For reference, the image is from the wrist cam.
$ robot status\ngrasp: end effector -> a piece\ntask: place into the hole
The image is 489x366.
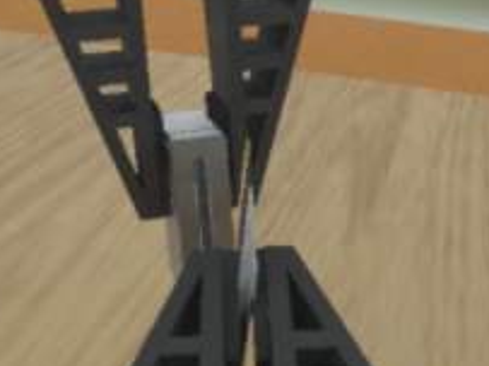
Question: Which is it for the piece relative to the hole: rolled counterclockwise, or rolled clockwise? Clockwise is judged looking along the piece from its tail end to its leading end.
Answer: Clockwise

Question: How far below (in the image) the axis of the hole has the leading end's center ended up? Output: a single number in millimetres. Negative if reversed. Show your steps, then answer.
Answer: Leading end at (241, 199), hole at (206, 228)
Gap along the axis ≈ 15.6 mm
Pushed straight in, it lands at (221, 174)
Its miss has a component of 53.0 px up in the image
Scale that way ≈ 6.15 px/mm
Offset = 53.0 / 6.15 = 8.6 mm
Final answer: -8.6

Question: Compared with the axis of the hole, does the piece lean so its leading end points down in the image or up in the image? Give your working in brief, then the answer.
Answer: Leading end at (241, 199)
20 mm back along its center line: (245, 303)
If it were straight, that would be at (273, 241)
The difference has a component of 66.0 px down in the image
At about 7.72 px/mm, that's 66.0 / 7.72 = 8.5 mm
Its tail end leans asin(8.5 / 20) = 25° that way, so its leading end points up in the image
Final answer: Up

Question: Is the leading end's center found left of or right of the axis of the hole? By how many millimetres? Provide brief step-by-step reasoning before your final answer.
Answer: Leading end at (241, 199), hole at (206, 228)
Gap along the axis ≈ 15.6 mm
Pushed straight in, it lands at (221, 174)
Its miss has a component of 16.2 px right
Scale that way ≈ 6.3 px/mm
Offset = 16.2 / 6.3 = 2.6 mm
Final answer: Right, 2.6 mm

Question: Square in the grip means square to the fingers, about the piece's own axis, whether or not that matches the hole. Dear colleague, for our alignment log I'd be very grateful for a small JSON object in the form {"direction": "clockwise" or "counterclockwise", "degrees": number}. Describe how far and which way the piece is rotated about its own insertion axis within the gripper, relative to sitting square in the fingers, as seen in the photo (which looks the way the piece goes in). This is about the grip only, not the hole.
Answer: {"direction": "clockwise", "degrees": 7}

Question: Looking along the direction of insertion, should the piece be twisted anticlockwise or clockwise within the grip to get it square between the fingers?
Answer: anticlockwise

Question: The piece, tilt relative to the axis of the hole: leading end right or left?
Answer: Right
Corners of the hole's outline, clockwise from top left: (194, 160), (205, 158), (217, 293), (208, 295)
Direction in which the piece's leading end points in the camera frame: [-0.05, -0.65, 0.76]
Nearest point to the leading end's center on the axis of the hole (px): (224, 259)
